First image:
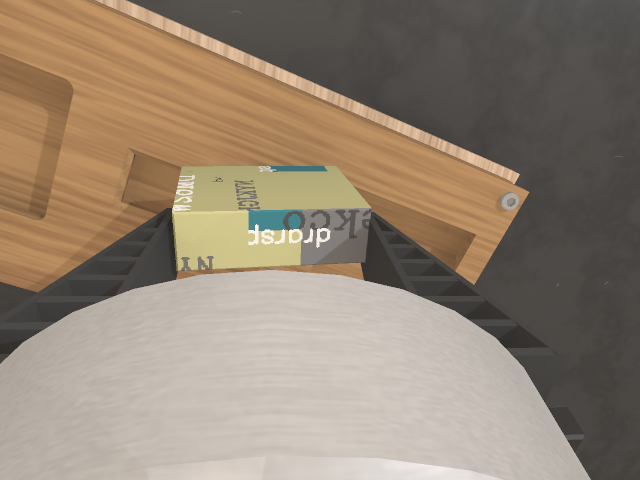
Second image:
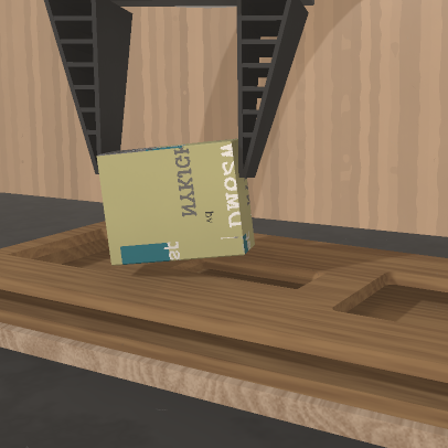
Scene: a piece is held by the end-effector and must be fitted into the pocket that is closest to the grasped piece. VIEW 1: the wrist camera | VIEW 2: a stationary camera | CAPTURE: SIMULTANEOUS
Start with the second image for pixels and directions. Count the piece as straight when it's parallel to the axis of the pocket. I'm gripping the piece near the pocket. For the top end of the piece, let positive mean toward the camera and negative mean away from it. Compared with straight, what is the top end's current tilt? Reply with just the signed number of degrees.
-4

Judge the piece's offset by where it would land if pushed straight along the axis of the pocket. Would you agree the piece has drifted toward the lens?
Yes

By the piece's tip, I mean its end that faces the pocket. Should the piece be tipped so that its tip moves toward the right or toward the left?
Its tip should move toward the left.

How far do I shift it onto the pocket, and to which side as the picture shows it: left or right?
22.1 mm to the right

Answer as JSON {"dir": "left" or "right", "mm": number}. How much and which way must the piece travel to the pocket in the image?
{"dir": "right", "mm": 22.1}
